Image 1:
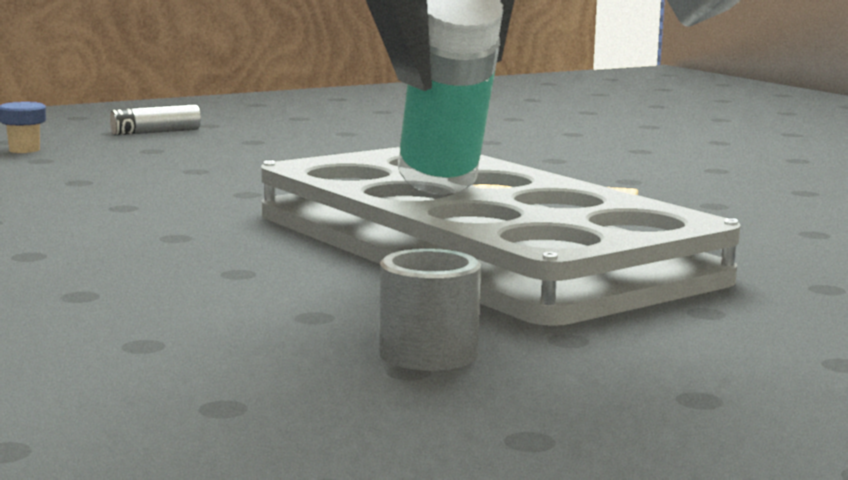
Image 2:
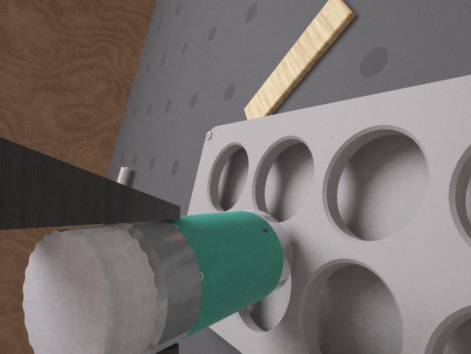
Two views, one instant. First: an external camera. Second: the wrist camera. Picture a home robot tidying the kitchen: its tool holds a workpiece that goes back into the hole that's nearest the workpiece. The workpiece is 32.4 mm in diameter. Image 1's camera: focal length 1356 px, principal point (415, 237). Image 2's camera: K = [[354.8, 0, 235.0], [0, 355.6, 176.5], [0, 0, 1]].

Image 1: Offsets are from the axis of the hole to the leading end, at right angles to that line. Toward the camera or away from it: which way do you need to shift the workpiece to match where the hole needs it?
Toward
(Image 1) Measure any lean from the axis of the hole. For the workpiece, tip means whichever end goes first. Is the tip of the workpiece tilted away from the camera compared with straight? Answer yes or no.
yes
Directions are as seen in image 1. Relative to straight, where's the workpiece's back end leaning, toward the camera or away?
It's leaning toward the camera.
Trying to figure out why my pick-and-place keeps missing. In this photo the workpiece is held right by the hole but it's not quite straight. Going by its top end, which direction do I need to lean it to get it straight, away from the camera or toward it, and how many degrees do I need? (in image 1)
Away from the camera, 25°
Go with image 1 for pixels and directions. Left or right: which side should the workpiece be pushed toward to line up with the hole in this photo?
left
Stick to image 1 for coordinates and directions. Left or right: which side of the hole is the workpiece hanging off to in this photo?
right
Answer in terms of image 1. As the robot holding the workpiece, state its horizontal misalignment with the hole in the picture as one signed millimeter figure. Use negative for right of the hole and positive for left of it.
-12 mm
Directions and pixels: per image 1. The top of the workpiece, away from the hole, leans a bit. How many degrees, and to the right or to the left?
5° to the right
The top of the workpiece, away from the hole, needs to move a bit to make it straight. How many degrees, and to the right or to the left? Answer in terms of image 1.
5° to the left
